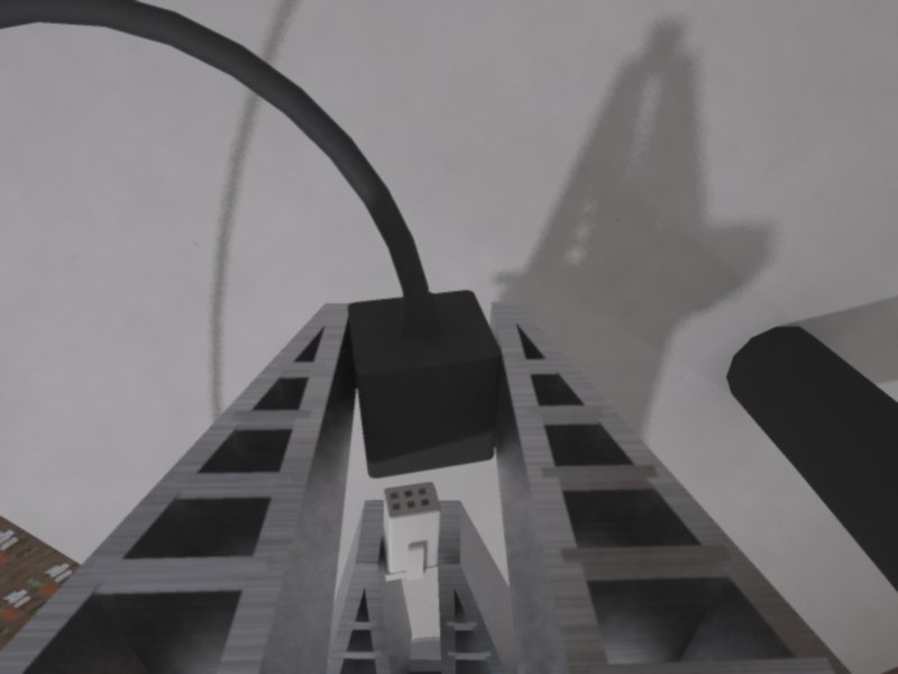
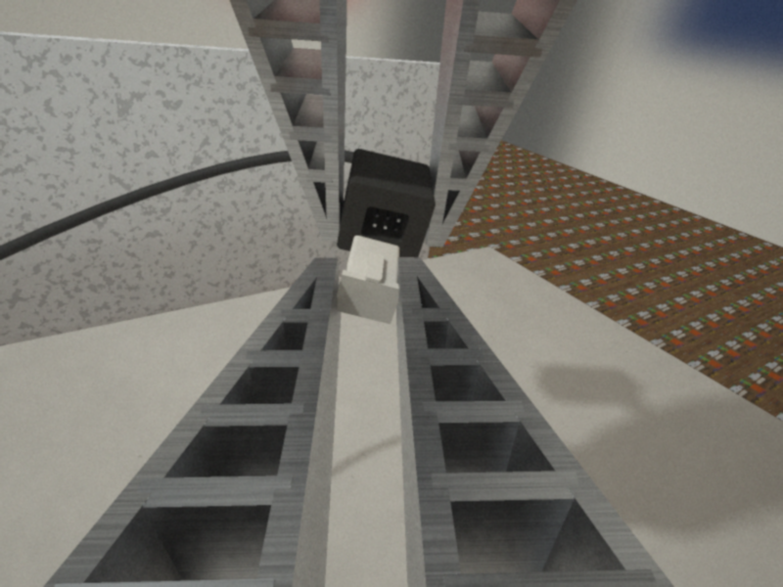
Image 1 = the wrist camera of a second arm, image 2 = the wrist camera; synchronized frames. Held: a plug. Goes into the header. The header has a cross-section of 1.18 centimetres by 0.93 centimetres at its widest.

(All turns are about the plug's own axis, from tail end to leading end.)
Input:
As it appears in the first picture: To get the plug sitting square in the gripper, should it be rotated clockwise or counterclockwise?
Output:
Clockwise
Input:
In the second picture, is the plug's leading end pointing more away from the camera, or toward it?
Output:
Away
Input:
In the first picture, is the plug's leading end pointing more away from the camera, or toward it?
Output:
Toward
